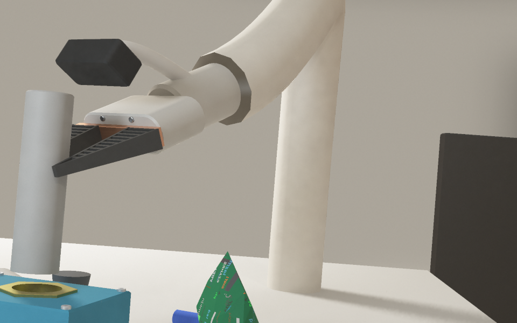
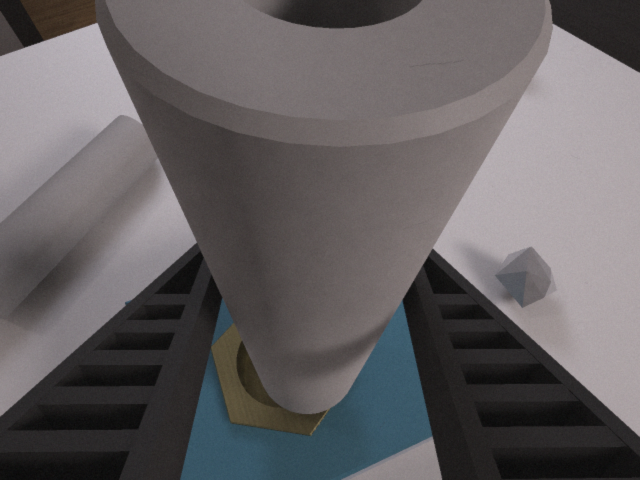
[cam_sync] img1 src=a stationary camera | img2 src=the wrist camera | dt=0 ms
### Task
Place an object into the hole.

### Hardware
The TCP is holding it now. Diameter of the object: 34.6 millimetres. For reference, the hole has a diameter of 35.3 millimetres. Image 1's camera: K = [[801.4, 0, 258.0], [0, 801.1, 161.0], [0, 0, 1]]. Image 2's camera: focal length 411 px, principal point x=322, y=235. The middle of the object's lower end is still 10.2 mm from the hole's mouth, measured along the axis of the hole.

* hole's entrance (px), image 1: x=37, y=287
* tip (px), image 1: x=34, y=271
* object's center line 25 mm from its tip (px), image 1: x=37, y=237
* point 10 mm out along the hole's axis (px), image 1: x=38, y=274
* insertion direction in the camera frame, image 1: [-0.07, 1.00, 0.01]
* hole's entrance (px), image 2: x=283, y=357
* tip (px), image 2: x=307, y=360
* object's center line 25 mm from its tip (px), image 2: x=308, y=341
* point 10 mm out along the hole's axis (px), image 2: x=281, y=350
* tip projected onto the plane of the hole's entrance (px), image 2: x=308, y=368
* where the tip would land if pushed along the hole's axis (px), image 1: x=33, y=285
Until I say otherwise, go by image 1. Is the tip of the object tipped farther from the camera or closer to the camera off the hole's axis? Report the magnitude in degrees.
2 deg closer
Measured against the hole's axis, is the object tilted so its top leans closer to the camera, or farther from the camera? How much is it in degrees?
2 deg farther
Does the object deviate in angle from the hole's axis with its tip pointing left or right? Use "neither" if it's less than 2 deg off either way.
neither
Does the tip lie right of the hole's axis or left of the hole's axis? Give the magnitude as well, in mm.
2.5 mm left
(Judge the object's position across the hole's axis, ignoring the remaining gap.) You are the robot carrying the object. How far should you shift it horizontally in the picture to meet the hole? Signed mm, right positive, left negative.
+2.5 mm
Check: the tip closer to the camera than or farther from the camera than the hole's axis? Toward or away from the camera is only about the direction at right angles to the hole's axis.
farther
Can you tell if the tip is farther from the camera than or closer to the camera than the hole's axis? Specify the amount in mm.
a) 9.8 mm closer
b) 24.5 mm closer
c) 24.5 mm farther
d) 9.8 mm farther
d
